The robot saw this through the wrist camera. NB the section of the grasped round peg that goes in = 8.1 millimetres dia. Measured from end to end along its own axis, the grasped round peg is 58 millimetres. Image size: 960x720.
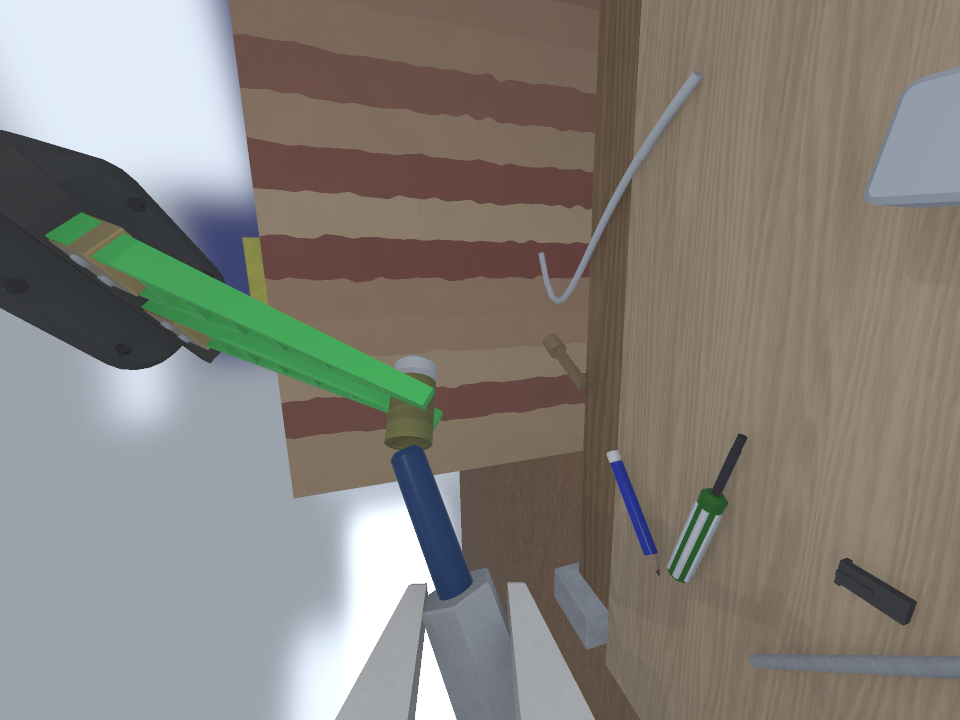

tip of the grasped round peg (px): (404, 448)
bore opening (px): (408, 444)
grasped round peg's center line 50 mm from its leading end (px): (487, 674)
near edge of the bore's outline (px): (409, 438)
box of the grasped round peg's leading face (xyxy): [393, 444, 415, 453]
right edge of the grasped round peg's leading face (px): (415, 444)
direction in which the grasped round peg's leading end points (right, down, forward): [-0.39, -0.90, 0.19]
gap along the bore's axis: 2.4 mm
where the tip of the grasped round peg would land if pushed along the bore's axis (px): (405, 438)
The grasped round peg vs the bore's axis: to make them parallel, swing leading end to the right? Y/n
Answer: yes
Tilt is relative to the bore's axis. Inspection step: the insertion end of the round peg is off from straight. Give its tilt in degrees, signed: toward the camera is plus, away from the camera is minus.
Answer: 14°
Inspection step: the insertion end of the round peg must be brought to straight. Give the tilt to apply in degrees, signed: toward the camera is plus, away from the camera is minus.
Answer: -14°
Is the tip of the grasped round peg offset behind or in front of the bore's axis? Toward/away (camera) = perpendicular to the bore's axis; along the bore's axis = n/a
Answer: in front
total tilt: 29°
